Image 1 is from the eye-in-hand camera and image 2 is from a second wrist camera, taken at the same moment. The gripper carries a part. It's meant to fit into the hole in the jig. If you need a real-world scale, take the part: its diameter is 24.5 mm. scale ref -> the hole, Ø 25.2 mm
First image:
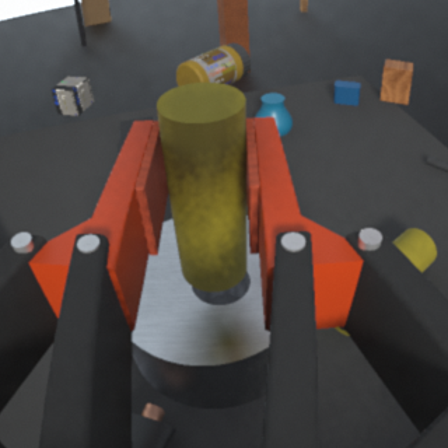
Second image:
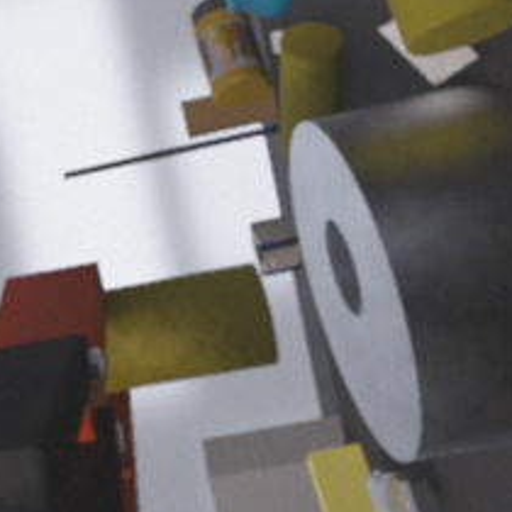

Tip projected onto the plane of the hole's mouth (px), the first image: (219, 302)
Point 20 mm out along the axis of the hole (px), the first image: (216, 250)
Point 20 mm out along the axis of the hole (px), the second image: (264, 282)
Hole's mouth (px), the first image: (220, 281)
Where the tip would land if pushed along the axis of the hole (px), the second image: (358, 293)
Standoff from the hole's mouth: 2.29 cm
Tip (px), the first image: (214, 266)
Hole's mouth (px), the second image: (342, 266)
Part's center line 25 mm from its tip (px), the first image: (209, 217)
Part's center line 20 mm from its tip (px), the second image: (183, 326)
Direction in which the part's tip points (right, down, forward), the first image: [0.02, 0.84, 0.54]
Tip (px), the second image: (264, 311)
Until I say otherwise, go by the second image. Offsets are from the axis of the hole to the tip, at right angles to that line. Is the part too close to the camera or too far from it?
Too close
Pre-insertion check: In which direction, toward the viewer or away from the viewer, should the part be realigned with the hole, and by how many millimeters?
Away from the viewer, 8.3 mm
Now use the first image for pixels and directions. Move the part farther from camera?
Yes
